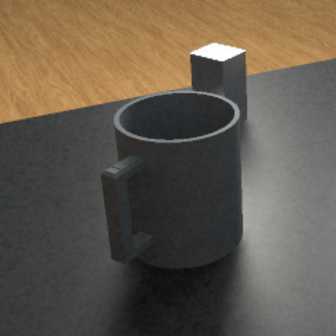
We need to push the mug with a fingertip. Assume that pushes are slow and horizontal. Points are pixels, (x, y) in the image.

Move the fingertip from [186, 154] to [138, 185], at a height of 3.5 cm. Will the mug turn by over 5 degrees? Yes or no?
Yes
